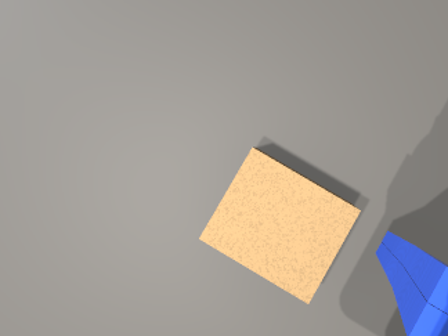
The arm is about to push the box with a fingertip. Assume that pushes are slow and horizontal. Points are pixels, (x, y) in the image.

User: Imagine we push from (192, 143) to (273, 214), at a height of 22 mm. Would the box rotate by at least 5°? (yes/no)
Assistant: no
